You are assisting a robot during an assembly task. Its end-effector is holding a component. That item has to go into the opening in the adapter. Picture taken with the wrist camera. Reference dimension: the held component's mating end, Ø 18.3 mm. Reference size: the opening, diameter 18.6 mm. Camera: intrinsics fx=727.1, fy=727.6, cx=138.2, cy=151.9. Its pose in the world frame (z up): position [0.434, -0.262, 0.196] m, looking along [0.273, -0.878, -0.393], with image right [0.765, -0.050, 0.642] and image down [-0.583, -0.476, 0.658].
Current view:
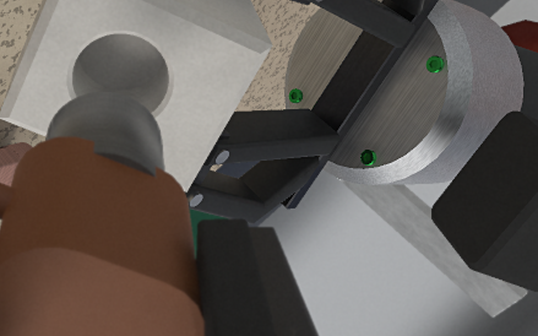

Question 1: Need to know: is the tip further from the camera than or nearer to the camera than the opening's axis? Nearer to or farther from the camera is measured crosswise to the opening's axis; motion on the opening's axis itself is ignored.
nearer
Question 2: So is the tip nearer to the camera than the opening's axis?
yes
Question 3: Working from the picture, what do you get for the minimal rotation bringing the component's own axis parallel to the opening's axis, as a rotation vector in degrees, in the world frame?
[0, 0, 0]
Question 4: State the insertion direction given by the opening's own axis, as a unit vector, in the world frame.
[0.51, -0.53, -0.67]
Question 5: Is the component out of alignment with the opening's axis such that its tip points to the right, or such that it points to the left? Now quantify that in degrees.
0°
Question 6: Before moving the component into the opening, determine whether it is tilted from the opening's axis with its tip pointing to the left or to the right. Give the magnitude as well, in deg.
0°
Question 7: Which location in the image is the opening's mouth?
(120, 81)
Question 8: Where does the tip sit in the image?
(104, 142)
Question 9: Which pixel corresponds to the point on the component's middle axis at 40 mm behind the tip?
(94, 314)
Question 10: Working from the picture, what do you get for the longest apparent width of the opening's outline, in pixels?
97 px
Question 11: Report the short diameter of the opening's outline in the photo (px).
89 px
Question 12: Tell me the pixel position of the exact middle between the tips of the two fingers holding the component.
(98, 263)
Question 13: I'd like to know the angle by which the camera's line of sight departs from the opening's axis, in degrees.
24°
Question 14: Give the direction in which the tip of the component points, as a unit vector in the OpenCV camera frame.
[-0.01, -0.49, 0.87]
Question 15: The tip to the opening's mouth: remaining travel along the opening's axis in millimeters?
25.8 mm
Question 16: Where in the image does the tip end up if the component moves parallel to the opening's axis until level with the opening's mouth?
(107, 77)
